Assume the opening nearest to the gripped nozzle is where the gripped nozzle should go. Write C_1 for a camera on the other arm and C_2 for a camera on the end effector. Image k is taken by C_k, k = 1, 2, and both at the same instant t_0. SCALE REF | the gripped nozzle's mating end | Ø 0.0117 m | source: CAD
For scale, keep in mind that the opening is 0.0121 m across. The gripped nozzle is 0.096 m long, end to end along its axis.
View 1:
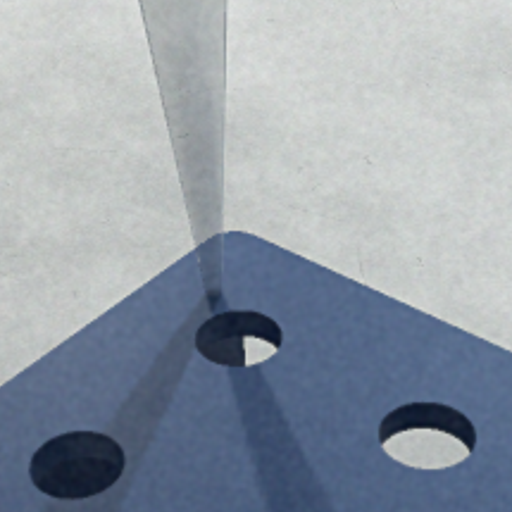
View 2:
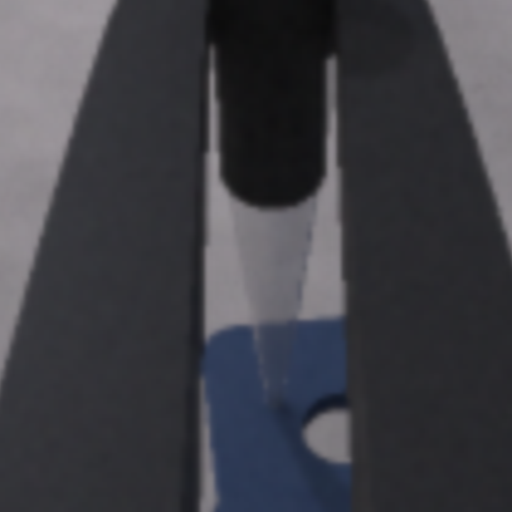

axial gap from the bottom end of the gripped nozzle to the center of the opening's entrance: 0 mm
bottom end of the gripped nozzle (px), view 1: (213, 292)
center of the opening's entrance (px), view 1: (238, 337)

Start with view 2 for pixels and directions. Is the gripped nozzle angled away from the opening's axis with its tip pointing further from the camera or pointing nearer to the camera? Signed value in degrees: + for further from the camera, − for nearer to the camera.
1

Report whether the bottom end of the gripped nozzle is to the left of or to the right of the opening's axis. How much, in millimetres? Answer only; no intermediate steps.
10 mm left
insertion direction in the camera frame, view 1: [0.07, 0.71, 0.70]
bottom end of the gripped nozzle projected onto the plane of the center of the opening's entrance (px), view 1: (213, 293)
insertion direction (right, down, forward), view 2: [-0.03, 0.79, 0.61]
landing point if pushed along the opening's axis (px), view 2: (275, 402)
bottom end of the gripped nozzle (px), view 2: (275, 401)

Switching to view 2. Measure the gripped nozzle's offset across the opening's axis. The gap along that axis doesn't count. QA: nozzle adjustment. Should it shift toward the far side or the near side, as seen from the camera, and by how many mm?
Near side, 4 mm
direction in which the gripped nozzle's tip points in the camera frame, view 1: [0.09, 0.70, 0.71]
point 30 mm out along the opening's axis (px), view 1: (227, 145)
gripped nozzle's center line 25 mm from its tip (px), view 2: (274, 300)
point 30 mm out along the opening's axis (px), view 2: (353, 299)
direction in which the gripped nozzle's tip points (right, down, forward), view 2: [-0.02, 0.78, 0.63]
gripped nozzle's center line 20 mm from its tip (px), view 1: (201, 172)
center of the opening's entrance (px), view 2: (344, 427)
